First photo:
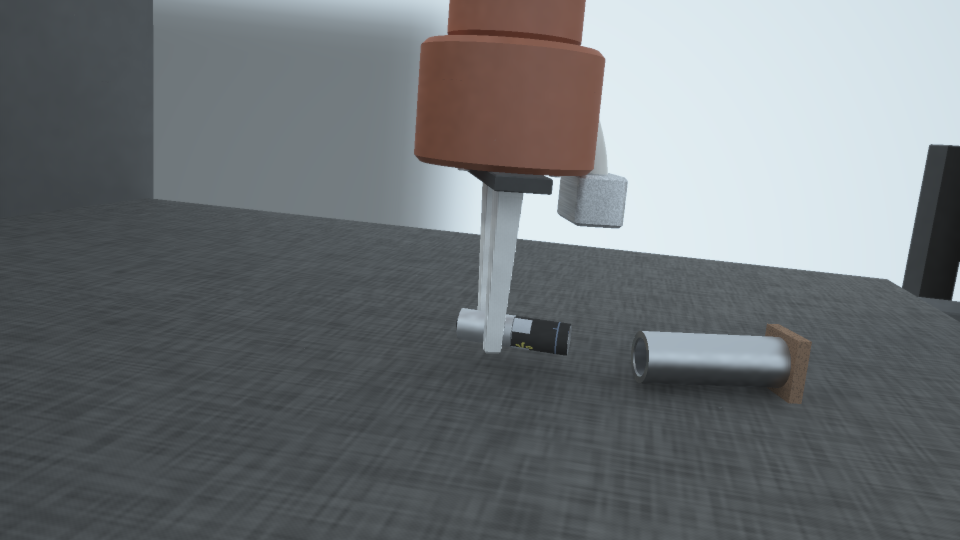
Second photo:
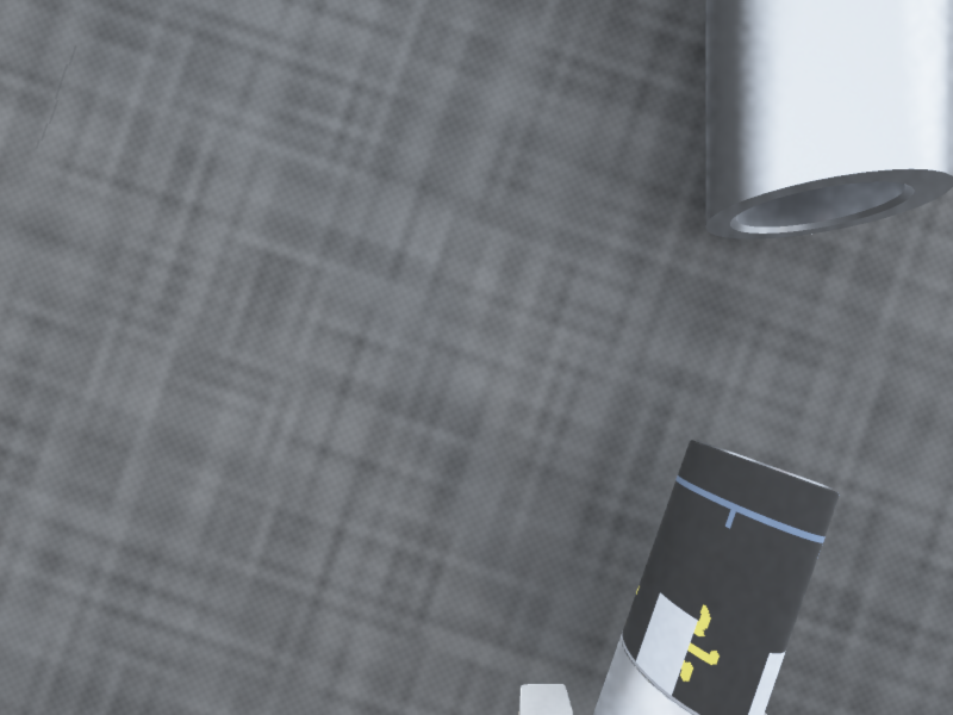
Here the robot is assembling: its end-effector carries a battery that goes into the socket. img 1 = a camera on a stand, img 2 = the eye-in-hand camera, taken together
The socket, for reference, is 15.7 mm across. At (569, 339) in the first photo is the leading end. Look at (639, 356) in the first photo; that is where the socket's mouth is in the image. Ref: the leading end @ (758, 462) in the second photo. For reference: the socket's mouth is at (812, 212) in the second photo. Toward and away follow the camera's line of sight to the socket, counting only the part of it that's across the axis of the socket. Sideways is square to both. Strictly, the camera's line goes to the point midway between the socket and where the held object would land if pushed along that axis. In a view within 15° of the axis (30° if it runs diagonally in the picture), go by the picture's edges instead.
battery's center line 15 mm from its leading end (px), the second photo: (715, 587)

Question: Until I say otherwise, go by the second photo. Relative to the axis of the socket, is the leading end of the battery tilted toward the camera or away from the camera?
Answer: away
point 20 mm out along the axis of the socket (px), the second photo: (812, 375)
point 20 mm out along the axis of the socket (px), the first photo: (595, 355)
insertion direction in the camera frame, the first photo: [0.99, 0.05, 0.14]

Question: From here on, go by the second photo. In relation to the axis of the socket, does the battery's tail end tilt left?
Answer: yes

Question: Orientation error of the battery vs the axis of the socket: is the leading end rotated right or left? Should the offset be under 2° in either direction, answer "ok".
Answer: right

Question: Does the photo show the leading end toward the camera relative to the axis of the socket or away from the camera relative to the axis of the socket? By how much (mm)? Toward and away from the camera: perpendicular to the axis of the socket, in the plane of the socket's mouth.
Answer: toward, 8.5 mm

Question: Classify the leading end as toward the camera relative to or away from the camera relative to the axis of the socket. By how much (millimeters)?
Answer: toward, 8.5 mm
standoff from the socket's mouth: 29.7 mm

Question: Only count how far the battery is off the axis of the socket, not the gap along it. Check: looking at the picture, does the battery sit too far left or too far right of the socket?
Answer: Too far left
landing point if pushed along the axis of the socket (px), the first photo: (633, 342)
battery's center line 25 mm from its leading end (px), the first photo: (513, 331)
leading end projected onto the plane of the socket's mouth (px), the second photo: (758, 200)

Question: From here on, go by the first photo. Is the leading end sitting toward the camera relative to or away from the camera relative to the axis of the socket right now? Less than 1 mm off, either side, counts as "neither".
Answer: away
